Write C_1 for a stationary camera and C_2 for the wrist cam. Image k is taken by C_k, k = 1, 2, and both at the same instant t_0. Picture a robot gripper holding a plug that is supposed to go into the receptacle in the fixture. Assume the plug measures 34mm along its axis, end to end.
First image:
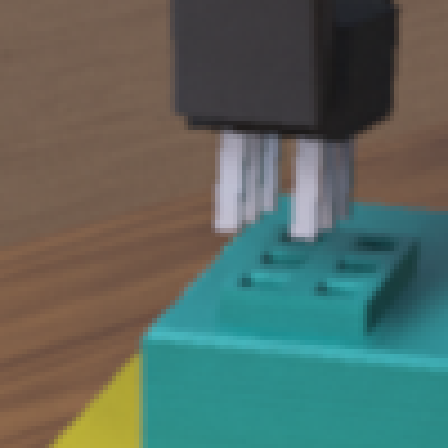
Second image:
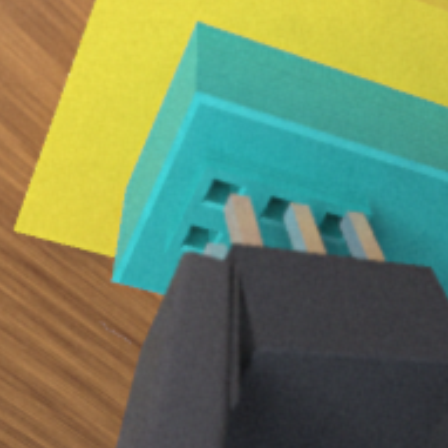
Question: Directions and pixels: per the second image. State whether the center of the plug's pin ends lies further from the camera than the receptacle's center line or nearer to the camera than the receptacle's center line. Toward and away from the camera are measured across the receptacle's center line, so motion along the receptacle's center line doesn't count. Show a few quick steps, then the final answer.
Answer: The second image: leading end at (283, 234), receptacle at (268, 235)
The first image: leading end at (284, 222), receptacle at (320, 262)
Let g be the gap along the axis, d the offset away from the second image's camera, and s the offset to the right in the second image
s ≈ 3.0 mm
In the second image it looks 0.3 mm out along the axis: 0.69 g + 0.72 d - 0.01 s = 0.3
In the first image it looks -5.8 mm across the axis (right is positive): 0.96 d - 0.26 s = -5.8
Solving: g = 5.9 mm, d = -5.2 mm
=> Nearer
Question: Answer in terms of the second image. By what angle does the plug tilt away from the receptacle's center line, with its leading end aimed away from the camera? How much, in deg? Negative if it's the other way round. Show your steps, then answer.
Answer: Leading end at (283, 234)
30 mm back along its center line: (332, 388)
If it were straight, that would be at (305, 383)
The difference has a component of 11.2 px further from the camera
At about 4.5 px/mm, that's 11.2 / 4.5 = 2.5 mm
Its rear end leans asin(2.5 / 30) = 5° that way, so its leading end points nearer to the camera
=> -5
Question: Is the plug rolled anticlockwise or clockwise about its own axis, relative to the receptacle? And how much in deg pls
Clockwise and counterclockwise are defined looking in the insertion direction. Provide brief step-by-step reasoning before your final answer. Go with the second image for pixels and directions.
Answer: Across its leading end, its midline runs from (215, 226) to (346, 243)
Matched to the receptacle, that would run from (216, 224) to (345, 244)
So it's rolled about 2° anticlockwise
=> Anticlockwise, 2°
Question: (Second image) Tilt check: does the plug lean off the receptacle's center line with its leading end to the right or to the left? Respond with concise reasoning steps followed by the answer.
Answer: Leading end at (283, 234)
30 mm back along its center line: (332, 388)
If it were straight, that would be at (305, 383)
The difference has a component of 27.3 px to the right
At about 6.66 px/mm, that's 27.3 / 6.66 = 4.1 mm
Its rear end leans asin(4.1 / 30) = 8° that way, so its leading end points to the left
=> Left
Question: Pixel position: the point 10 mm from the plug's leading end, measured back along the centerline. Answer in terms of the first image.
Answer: (288, 159)
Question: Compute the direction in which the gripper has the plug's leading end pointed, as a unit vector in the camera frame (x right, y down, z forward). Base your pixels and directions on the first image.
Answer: [-0.07, 0.99, 0.13]
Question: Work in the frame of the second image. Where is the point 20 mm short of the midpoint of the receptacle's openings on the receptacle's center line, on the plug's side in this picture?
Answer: (278, 320)
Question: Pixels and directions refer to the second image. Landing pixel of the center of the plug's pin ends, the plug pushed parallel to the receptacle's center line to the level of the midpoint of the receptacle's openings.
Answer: (280, 212)
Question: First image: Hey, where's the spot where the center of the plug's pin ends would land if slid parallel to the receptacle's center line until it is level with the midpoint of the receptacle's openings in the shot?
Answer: (283, 258)
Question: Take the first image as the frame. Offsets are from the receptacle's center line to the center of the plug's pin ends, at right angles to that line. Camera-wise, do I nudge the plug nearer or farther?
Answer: nearer
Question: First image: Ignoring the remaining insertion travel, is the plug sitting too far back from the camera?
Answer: Yes.
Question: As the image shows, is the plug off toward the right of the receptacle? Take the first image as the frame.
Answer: No
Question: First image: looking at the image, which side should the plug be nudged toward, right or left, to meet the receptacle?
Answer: right
